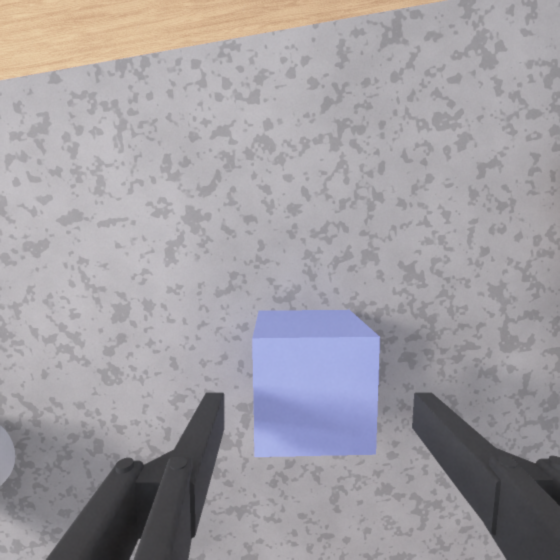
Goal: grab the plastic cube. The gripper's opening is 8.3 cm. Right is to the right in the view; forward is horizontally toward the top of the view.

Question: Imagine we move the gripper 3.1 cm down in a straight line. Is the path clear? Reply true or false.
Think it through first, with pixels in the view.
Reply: Path of the gripper's tip: (319, 410) to (311, 380)
Height above the table: 7.0 cm to 4.0 cm
Nothing is in the way.
Answer: true
